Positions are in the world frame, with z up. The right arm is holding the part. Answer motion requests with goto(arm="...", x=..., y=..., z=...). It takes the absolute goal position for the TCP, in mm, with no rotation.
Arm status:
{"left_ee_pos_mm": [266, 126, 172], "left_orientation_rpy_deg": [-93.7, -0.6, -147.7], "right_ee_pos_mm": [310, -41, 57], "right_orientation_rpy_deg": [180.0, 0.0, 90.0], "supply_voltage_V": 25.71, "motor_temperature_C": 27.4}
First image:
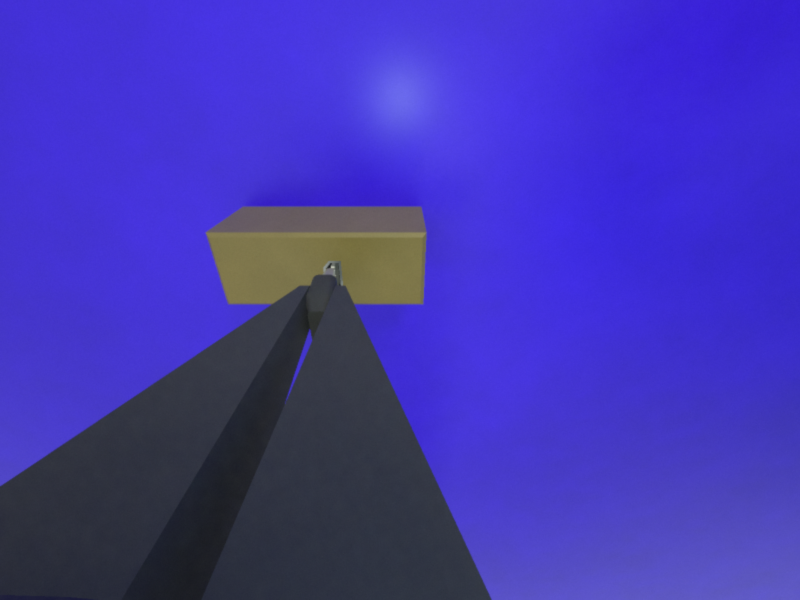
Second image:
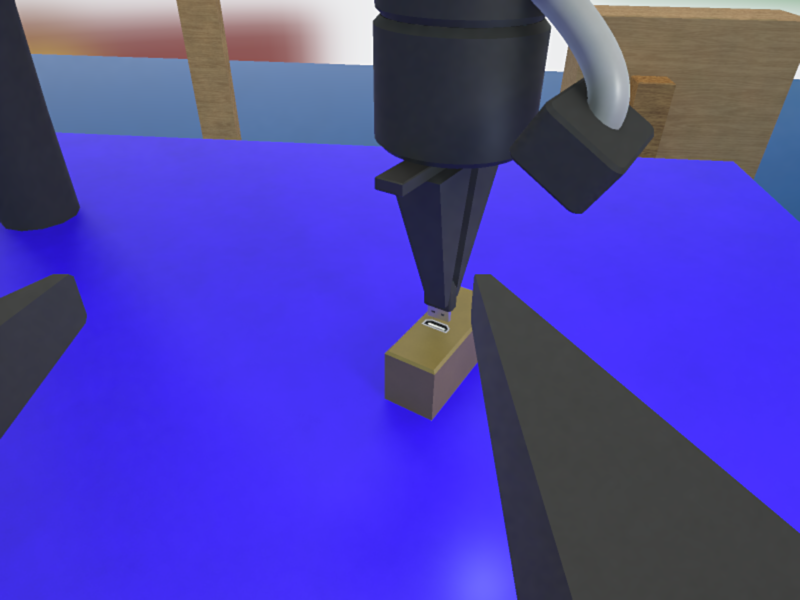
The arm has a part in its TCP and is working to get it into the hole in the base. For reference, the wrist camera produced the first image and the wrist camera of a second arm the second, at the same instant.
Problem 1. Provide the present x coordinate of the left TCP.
266
